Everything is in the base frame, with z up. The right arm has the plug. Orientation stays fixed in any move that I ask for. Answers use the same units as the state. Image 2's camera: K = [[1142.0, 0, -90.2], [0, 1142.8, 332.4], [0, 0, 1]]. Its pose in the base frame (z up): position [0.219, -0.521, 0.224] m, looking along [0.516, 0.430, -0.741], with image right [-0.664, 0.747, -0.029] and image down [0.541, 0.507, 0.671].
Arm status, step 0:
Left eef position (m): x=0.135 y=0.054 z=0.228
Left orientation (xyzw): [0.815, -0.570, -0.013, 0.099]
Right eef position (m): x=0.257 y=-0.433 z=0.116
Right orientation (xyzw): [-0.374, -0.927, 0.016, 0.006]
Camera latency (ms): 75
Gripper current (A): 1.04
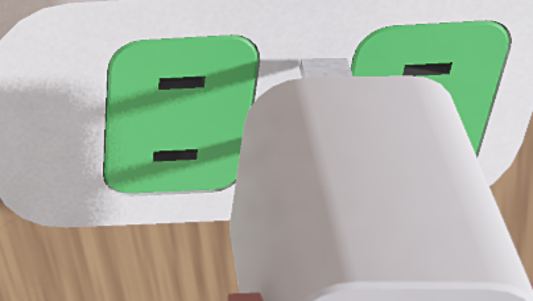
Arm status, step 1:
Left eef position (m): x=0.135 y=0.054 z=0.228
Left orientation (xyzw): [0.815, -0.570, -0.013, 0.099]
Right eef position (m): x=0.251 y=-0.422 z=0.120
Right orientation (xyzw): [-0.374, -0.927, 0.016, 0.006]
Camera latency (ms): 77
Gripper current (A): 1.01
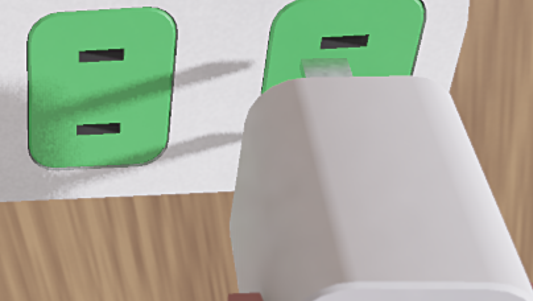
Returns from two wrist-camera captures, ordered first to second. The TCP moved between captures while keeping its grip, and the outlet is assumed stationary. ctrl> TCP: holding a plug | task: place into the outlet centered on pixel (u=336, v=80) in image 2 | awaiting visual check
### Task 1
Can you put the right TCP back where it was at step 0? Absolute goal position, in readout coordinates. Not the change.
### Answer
x=0.257 y=-0.433 z=0.116

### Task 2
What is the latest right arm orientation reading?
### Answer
[-0.374, -0.927, 0.016, 0.006]

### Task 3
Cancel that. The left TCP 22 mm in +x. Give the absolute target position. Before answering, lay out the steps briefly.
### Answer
Now at x=0.135 y=0.054 z=0.228
Move by x=0.022 y=0.000 z=0.000
x: 0.135 + 0.022 = 0.157
y: 0.054 + 0.000 = 0.054
z: 0.228 + 0.000 = 0.228
Answer: x=0.157 y=0.054 z=0.228

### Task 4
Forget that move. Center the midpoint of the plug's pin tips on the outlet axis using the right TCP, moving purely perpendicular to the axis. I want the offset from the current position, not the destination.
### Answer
x=-0.003 y=0.003 z=0.000
